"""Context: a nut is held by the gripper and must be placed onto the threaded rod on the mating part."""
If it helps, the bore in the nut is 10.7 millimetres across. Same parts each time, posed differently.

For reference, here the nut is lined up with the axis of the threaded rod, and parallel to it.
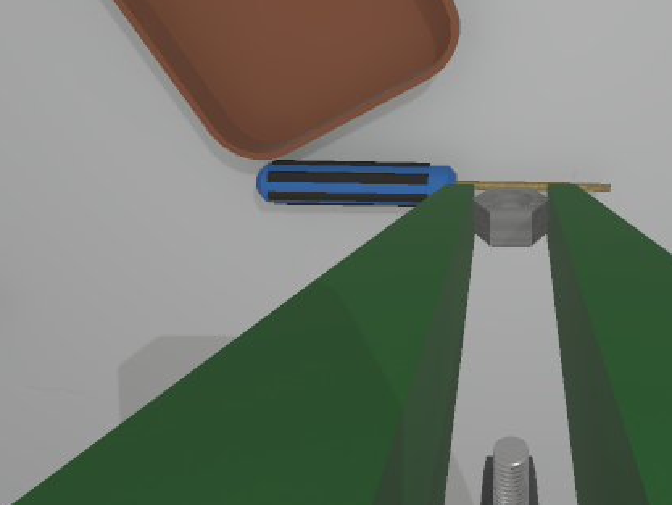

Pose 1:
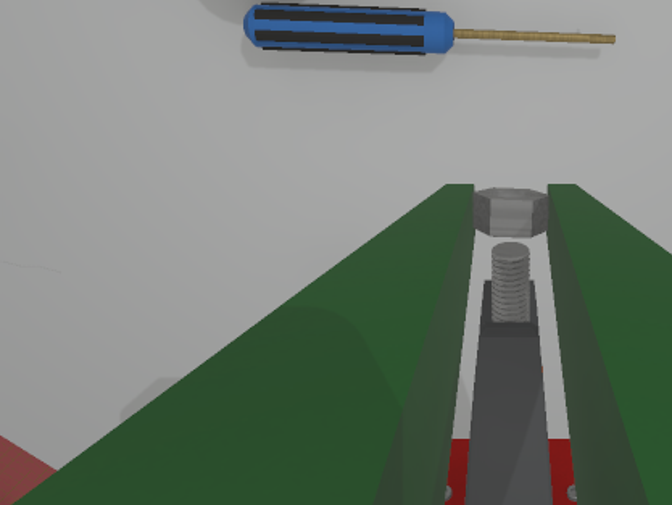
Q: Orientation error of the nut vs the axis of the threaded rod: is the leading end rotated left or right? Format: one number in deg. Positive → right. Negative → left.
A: -3
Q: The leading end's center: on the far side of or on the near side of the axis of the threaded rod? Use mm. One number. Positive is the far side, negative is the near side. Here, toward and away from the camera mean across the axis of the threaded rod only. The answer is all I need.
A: -6.0
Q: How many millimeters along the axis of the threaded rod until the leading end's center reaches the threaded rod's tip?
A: 8.2 mm

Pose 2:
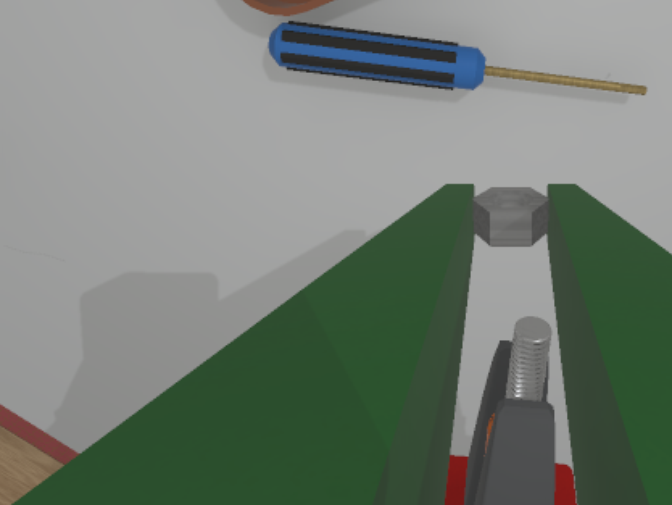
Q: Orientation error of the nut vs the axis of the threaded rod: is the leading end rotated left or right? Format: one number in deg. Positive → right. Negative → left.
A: 6
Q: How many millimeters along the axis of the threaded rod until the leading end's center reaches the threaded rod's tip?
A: 27.2 mm
